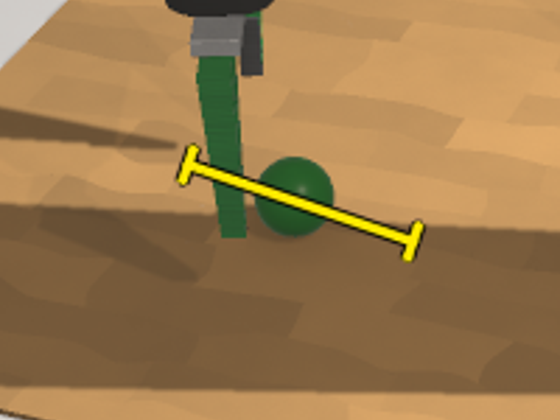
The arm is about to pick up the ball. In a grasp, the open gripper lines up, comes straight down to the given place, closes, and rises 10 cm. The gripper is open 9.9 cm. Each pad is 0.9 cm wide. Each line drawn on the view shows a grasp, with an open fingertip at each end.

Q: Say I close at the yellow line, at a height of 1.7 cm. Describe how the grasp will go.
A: It's held firmly, and lifts cleanly.
